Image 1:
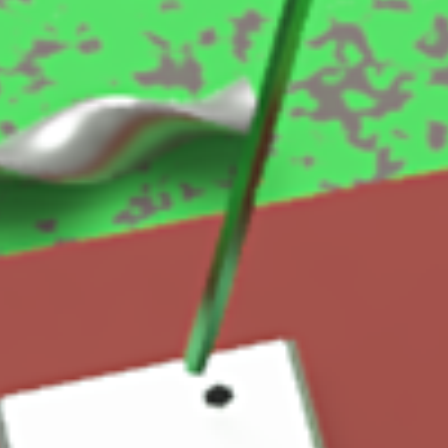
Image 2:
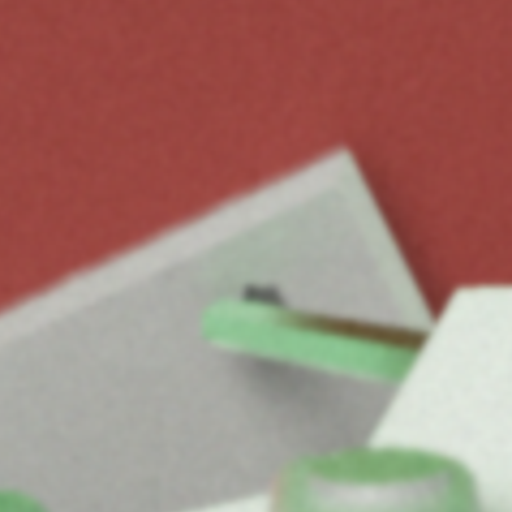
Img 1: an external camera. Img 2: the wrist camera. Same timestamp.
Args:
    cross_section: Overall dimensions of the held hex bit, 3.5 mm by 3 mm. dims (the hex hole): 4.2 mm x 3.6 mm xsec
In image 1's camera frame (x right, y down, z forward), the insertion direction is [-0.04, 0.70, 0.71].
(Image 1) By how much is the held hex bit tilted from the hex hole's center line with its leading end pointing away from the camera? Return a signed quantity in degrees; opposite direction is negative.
-1
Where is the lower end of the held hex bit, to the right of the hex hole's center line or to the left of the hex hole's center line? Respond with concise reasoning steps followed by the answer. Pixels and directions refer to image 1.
Leading end at (194, 370), hex hole at (218, 395)
Gap along the axis ≈ 3.9 mm
Pushed straight in, it lands at (197, 391)
Its miss has a component of 20.9 px to the left
Scale that way ≈ 8.47 px/mm
Offset = 20.9 / 8.47 = 2.5 mm
So: left
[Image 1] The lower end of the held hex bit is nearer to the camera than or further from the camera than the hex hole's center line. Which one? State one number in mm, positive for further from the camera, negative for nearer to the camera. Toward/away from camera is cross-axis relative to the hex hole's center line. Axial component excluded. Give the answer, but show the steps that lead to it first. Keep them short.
Leading end at (194, 370), hex hole at (218, 395)
Gap along the axis ≈ 3.9 mm
Pushed straight in, it lands at (197, 391)
Its miss has a component of 6.5 px further from the camera
Scale that way ≈ 6.42 px/mm
Offset = 6.5 / 6.42 = 1.0 mm
So: 1.0
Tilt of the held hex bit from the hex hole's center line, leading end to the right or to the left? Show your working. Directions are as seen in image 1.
Leading end at (194, 370)
50 mm back along its center line: (277, 73)
If it were straight, that would be at (161, 83)
The difference has a component of 116.8 px to the right
At about 9.01 px/mm, that's 116.8 / 9.01 = 13.0 mm
Its back end leans asin(13.0 / 50) = 15° that way, so its leading end points to the left
So: left
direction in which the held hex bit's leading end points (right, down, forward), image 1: [-0.29, 0.72, 0.63]
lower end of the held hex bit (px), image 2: (223, 323)
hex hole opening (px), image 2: (261, 315)
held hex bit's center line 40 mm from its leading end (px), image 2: (403, 357)
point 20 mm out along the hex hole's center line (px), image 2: (269, 366)
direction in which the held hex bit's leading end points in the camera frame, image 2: [-0.46, -0.06, 0.88]
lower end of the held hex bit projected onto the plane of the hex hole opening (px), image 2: (222, 314)
